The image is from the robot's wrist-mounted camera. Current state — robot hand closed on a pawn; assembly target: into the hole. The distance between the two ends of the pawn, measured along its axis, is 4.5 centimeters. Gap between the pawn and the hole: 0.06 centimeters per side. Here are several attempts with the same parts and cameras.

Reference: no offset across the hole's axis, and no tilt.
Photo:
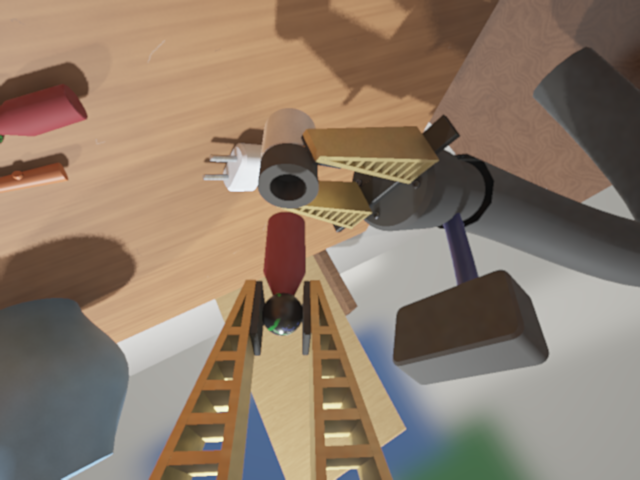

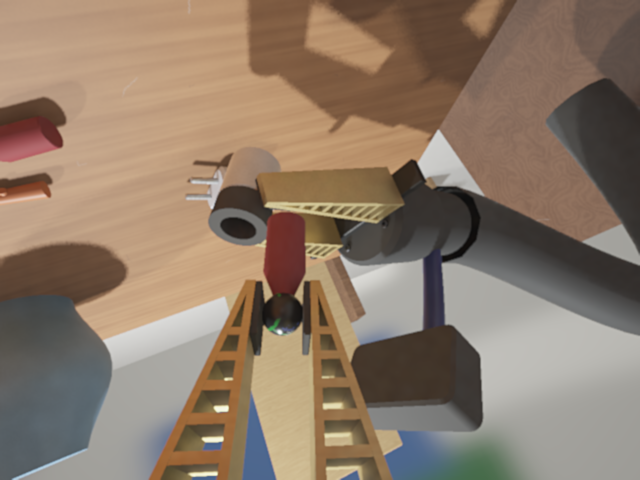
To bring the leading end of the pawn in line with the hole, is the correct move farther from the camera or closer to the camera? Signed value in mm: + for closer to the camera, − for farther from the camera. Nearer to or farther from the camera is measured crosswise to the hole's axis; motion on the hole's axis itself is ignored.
-19.6

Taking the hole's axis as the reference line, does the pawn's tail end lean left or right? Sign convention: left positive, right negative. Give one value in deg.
-6
